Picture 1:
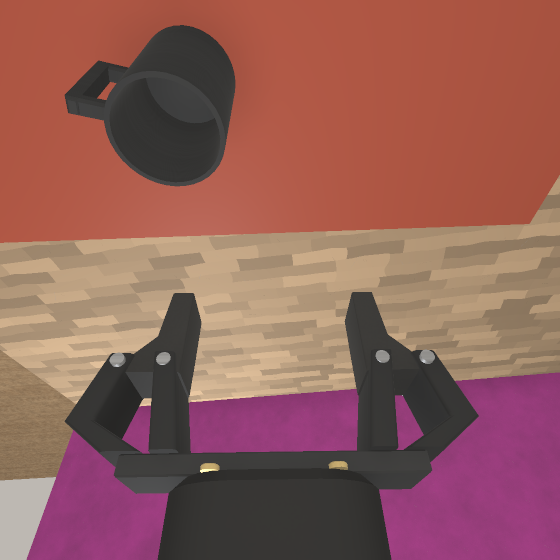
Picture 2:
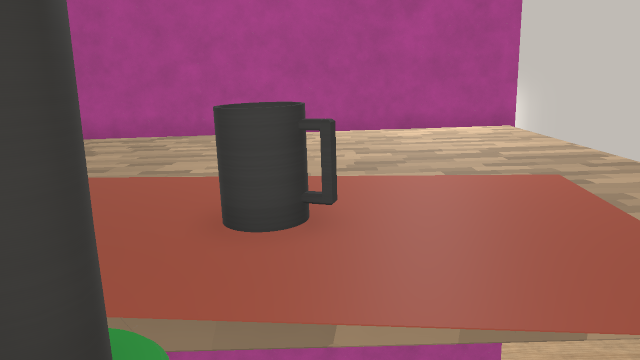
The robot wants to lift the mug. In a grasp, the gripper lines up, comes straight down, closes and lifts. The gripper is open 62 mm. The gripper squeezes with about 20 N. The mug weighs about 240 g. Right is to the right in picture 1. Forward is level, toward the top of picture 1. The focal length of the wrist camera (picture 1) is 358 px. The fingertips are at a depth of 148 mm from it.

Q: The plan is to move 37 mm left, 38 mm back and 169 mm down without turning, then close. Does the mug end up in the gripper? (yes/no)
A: no

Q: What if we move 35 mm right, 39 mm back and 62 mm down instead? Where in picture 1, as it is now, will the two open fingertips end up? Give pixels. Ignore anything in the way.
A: (279, 266) and (380, 266)

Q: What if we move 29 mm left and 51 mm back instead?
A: (159, 370) and (278, 369)

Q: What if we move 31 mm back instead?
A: (209, 349) and (338, 348)
